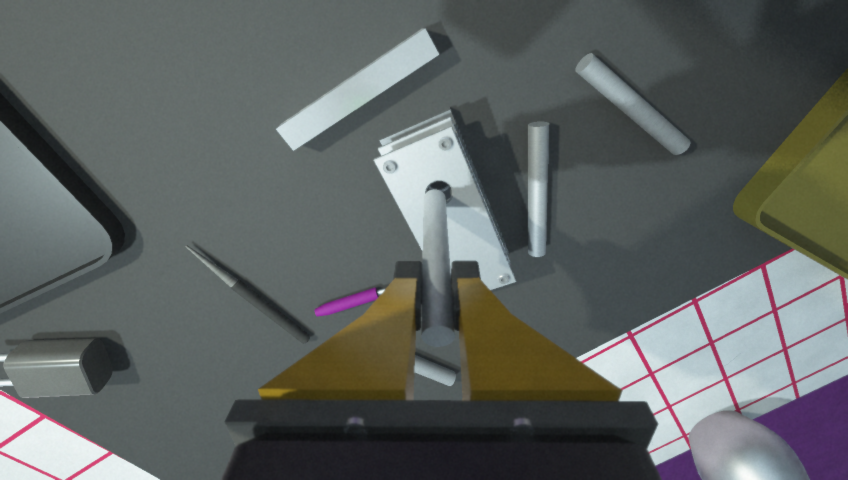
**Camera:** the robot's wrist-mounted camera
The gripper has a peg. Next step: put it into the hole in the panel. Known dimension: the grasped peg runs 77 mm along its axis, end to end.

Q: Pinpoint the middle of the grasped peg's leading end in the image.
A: [434, 198]

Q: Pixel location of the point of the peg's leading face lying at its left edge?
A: [423, 199]

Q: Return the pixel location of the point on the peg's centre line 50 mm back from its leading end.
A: [436, 274]

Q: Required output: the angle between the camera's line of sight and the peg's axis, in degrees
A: 33 deg

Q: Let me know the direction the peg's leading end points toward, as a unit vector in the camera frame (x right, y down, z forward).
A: [0.00, -0.60, 0.80]

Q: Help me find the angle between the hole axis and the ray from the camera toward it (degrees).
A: 26 deg

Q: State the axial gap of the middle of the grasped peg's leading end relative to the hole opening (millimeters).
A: 2 mm

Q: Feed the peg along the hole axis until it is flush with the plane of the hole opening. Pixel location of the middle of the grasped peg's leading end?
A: [434, 197]

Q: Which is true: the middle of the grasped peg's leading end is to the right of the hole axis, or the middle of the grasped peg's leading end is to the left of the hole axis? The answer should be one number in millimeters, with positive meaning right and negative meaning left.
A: -2

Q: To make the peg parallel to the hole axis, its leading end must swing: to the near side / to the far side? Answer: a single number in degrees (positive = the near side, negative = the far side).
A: -7

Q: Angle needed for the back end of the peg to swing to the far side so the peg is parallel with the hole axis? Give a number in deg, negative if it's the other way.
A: -7

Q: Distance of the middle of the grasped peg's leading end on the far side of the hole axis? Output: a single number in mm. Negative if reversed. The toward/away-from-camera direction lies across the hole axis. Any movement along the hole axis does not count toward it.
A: 2

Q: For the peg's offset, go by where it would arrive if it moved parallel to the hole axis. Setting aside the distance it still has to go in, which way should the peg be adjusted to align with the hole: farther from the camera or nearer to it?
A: Nearer

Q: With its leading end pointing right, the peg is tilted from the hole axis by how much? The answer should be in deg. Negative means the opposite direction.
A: -1
